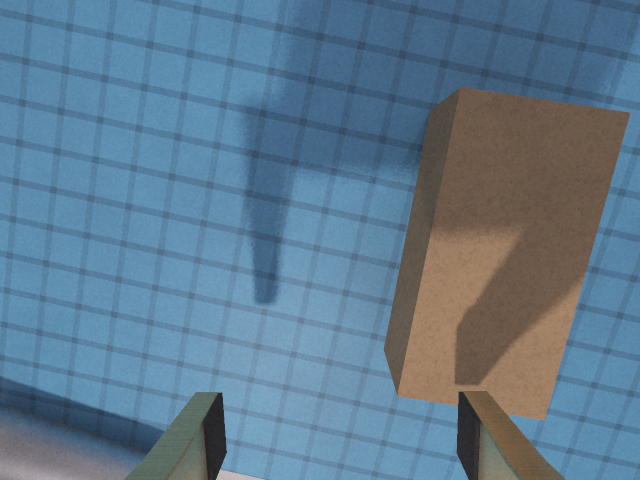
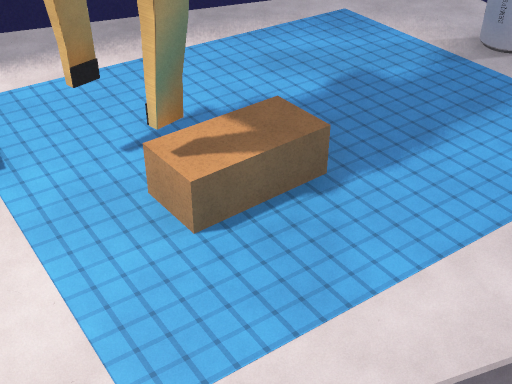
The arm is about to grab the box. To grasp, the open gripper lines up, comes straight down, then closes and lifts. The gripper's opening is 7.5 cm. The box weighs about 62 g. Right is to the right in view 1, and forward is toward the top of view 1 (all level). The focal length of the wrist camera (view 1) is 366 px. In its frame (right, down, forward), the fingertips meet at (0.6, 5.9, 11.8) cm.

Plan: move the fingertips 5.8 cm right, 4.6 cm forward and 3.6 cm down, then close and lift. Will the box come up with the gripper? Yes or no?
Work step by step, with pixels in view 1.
Open fingertips: (390, 261) and (583, 258)
Their height above the table: 2.5 cm
Way in: clear.
The fingers overlap it by 1.4 cm from their tips.
Width at the pads: 6.0 cm
Once gripped, the pads press on it about 10° from head-on.
Weight: about 62 g
Center of mass: (483, 253), 0.2 cm horizontally from the middle of where it's gripped
The pads can hold that.
Answer: Yes

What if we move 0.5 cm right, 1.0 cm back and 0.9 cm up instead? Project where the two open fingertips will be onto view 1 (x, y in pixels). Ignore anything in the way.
(232, 473) and (482, 475)

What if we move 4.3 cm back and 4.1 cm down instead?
(255, 449) and (421, 450)

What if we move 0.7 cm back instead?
(225, 441) and (456, 441)

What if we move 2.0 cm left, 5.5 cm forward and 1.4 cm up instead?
(128, 267) and (409, 262)

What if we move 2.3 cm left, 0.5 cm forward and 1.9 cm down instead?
(178, 376) and (377, 374)

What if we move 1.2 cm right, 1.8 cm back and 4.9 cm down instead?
(283, 391) and (447, 390)
